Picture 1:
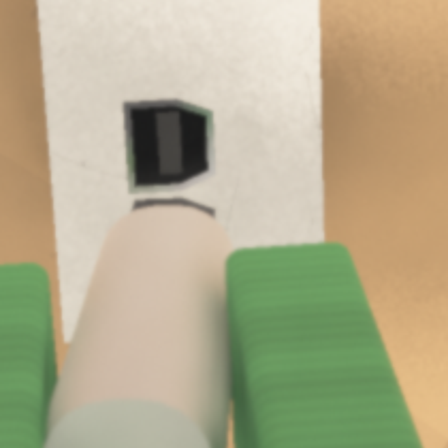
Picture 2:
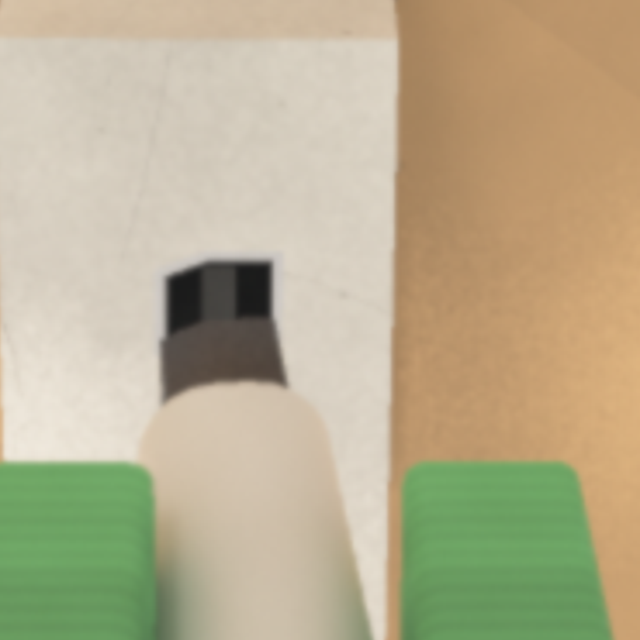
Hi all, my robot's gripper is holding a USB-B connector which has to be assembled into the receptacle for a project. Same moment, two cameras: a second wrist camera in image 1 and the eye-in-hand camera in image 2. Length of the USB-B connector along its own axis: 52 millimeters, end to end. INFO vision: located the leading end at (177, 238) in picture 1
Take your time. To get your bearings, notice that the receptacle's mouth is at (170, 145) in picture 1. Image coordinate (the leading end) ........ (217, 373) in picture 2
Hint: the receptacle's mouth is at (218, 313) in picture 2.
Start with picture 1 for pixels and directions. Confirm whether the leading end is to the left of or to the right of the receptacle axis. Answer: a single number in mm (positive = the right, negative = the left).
-1

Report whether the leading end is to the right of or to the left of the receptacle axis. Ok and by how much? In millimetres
1 mm left

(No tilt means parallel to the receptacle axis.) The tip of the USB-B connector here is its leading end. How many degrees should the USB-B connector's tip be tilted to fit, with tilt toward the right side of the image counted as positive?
-6°

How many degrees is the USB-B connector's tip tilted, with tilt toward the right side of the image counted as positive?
6°

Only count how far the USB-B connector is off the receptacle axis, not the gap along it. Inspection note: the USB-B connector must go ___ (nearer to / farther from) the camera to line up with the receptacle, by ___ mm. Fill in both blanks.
Nearer to, 4 mm

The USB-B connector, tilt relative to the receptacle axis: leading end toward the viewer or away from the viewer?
Away

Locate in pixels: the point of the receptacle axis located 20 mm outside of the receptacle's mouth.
(179, 210)

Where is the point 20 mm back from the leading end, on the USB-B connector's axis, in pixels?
(162, 314)

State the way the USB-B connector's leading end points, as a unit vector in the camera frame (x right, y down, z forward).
[0.07, -0.30, 0.95]

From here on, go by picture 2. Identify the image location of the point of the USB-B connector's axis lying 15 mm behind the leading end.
(238, 505)

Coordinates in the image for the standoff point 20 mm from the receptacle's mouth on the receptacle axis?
(212, 460)

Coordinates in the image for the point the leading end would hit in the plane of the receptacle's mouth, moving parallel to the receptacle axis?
(221, 260)

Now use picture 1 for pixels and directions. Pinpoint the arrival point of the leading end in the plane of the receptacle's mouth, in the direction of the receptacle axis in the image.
(169, 184)

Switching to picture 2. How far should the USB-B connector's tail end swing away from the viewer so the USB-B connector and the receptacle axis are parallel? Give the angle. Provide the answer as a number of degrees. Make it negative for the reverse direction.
-2
